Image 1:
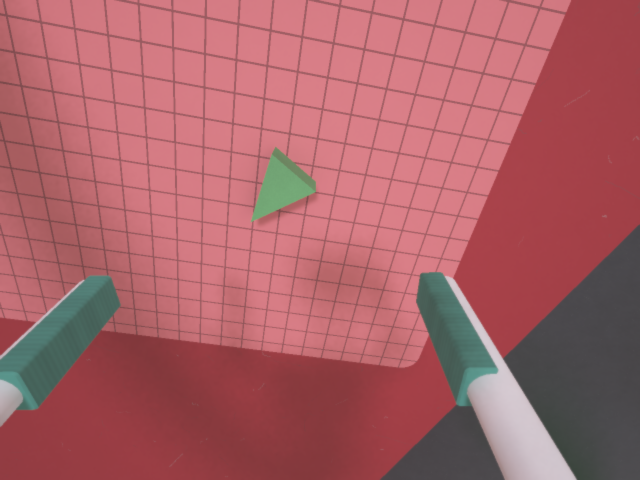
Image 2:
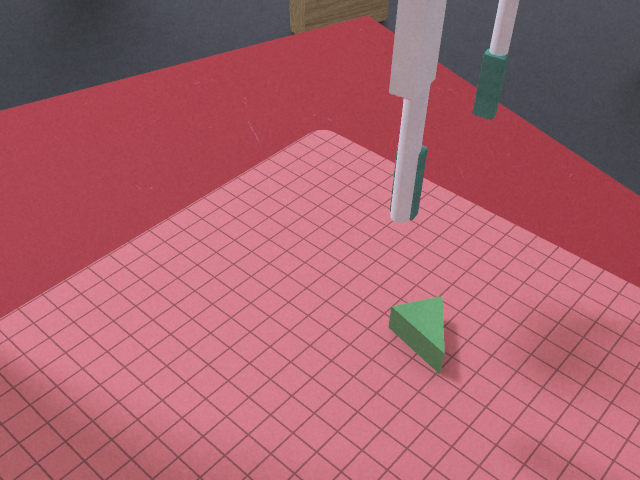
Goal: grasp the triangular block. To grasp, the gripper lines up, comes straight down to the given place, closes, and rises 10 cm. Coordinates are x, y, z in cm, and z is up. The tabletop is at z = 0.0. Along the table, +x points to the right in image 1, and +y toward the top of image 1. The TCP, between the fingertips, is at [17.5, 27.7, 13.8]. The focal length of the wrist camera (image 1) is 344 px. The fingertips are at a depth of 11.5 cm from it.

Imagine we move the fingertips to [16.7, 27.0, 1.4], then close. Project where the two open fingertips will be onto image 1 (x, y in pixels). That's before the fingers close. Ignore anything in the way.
[206, 187] and [357, 186]

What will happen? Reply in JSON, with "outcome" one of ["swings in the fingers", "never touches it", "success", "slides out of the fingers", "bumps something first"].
{"outcome": "success"}
